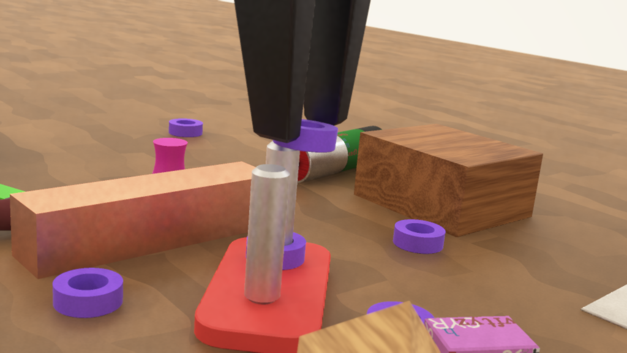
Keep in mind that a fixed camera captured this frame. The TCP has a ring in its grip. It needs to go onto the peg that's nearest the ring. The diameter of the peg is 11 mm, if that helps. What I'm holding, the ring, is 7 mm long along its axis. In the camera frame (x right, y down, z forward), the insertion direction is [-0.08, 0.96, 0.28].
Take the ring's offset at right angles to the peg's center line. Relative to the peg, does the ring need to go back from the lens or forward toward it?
Back from the lens, 5.1 mm.
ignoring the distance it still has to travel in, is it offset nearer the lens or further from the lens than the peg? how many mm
nearer the lens, 5.1 mm
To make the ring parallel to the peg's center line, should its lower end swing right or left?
Right
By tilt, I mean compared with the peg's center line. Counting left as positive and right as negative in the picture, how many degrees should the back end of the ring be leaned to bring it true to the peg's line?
3°
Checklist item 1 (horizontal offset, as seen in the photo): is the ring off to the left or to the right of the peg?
Right
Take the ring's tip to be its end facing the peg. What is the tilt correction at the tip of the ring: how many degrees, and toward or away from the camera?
4° away from the camera
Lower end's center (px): (303, 145)
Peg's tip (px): (283, 143)
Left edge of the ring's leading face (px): (272, 141)
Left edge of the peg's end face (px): (271, 142)
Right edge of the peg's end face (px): (296, 144)
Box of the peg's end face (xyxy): [271, 140, 296, 146]
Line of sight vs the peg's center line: 76°
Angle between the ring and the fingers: 9°
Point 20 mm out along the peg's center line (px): (288, 82)
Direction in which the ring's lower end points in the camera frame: [-0.14, 0.97, 0.22]
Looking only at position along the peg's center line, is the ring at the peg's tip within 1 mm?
Yes
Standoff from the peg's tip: 1.0 mm
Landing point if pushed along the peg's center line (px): (303, 148)
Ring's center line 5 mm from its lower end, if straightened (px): (305, 130)
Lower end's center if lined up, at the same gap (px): (284, 140)
